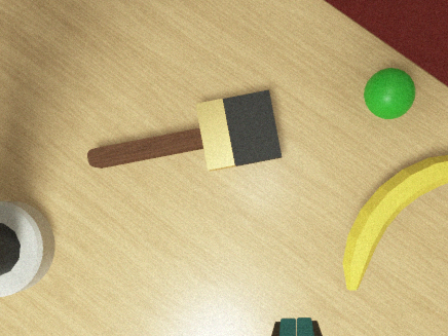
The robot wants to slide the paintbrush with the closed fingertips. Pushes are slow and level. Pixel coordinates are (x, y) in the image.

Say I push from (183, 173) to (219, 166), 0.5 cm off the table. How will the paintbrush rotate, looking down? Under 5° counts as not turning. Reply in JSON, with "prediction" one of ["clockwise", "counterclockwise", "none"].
{"prediction": "counterclockwise"}
